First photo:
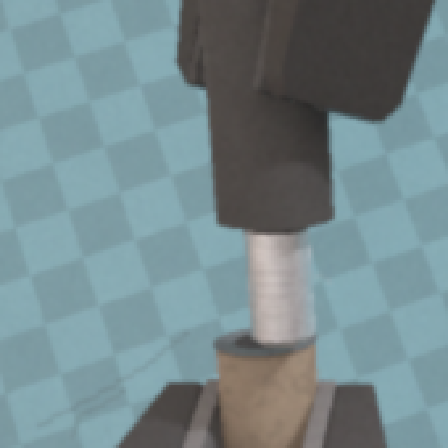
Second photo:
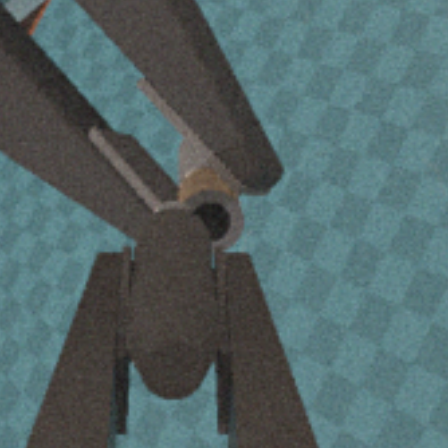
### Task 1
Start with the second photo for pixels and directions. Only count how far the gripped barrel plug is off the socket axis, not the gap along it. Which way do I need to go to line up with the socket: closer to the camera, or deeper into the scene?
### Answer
Deeper into the scene.

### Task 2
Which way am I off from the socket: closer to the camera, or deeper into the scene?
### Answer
Closer to the camera.

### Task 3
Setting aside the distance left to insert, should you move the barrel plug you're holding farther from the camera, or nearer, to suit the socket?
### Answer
Farther

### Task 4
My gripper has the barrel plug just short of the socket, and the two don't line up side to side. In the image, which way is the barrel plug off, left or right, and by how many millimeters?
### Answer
Left, 5.2 mm
